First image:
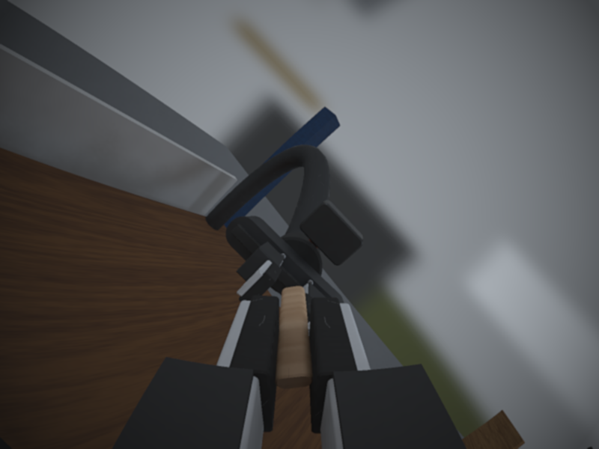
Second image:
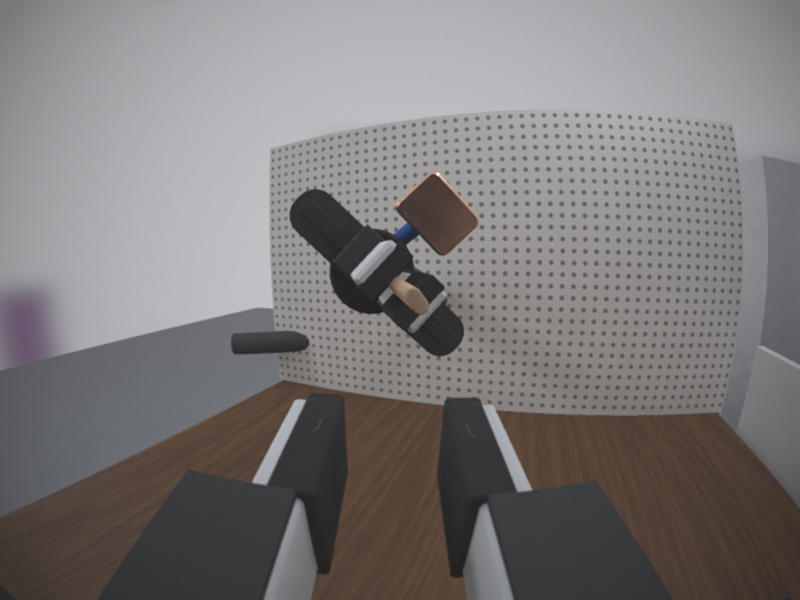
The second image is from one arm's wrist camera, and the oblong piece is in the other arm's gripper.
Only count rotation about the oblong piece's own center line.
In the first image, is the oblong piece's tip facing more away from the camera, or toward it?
away
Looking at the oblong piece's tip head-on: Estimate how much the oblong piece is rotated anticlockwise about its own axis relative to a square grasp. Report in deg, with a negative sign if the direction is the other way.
-10.7
